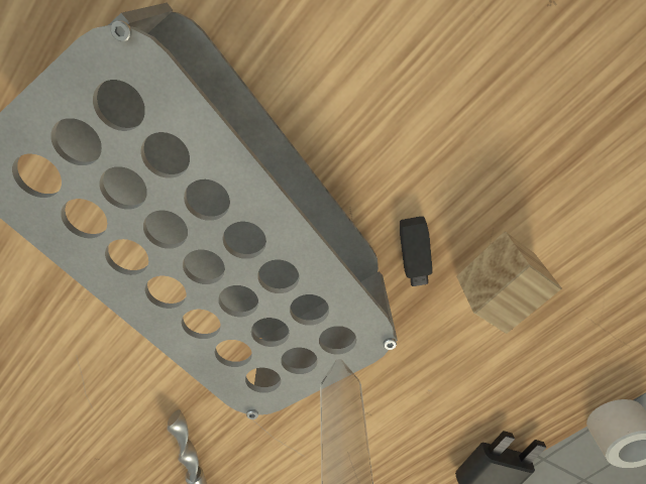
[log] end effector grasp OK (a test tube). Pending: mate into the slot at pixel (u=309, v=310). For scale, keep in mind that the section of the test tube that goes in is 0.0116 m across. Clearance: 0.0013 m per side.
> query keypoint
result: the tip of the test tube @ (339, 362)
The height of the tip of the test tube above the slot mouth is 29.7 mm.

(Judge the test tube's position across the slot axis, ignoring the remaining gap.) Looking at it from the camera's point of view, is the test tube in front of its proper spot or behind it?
front
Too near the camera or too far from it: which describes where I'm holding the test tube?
Too near the camera.
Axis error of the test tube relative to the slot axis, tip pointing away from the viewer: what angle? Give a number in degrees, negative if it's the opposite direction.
5
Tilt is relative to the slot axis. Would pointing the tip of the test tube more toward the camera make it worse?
No
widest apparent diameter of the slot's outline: 40 px
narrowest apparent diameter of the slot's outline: 31 px
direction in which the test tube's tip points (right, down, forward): [0.00, -0.42, 0.91]
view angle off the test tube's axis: 40°
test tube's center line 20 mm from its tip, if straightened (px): (342, 419)
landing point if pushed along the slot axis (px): (334, 301)
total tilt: 5°
